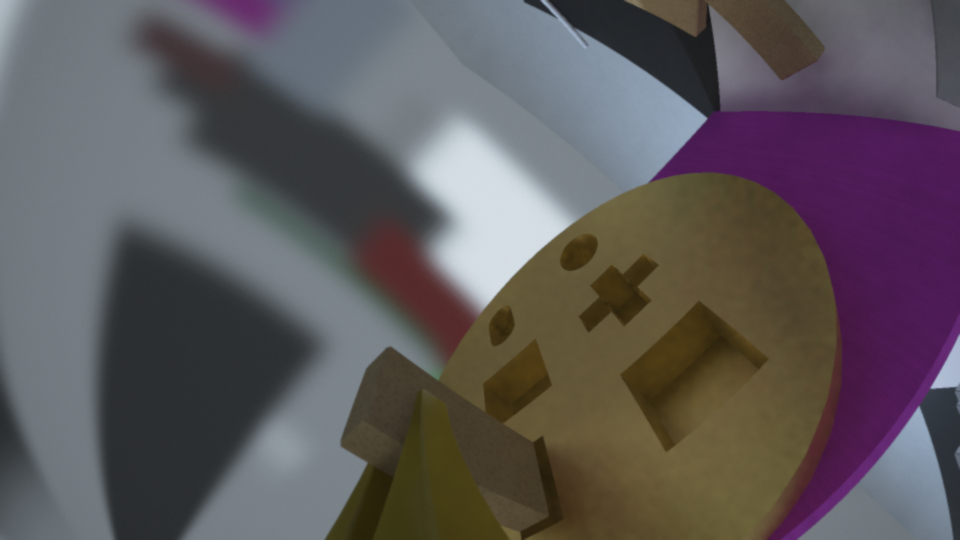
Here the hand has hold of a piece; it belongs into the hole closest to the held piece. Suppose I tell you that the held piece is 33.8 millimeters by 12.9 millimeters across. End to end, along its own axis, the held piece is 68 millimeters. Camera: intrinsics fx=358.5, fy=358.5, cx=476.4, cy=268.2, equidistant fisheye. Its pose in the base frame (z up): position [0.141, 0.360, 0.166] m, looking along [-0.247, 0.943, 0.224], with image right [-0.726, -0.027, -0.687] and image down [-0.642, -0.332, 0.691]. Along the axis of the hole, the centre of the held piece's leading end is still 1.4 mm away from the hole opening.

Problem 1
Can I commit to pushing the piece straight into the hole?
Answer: Yes. It's lined up and straight, so guide it straight in.
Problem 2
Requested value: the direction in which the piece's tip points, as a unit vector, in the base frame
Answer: [-1.00, 0.02, 0.00]
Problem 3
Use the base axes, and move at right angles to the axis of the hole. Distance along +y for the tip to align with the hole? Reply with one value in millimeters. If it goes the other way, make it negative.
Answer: -0.1
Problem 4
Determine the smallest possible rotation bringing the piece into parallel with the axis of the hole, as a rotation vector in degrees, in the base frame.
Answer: [0, 0, 0]
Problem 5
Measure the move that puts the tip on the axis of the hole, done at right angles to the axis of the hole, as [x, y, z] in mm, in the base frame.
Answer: [0.0, -0.1, -1.2]
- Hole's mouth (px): (533, 485)
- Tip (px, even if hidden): (528, 485)
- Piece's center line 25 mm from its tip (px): (476, 459)
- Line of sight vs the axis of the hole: 47°
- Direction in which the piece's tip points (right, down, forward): [0.72, 0.64, 0.27]
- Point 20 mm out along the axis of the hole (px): (493, 465)
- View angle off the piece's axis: 48°
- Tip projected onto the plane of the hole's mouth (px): (530, 487)
